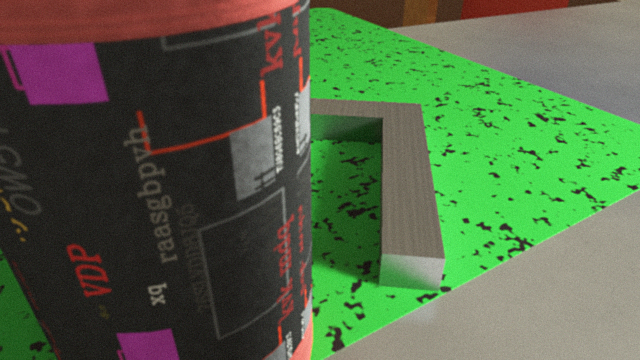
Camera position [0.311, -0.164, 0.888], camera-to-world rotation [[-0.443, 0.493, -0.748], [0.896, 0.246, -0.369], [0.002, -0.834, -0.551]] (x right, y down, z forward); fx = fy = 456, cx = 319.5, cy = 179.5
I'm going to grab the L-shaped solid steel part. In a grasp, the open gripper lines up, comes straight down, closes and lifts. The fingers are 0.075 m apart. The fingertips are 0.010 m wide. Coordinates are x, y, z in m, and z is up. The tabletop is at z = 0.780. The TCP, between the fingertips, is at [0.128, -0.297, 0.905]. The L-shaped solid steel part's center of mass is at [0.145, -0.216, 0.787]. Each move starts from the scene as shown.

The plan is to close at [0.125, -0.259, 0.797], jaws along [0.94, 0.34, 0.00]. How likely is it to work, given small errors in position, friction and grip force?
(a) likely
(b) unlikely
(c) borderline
b

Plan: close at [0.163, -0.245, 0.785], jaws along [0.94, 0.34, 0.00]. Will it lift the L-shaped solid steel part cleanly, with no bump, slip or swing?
No.
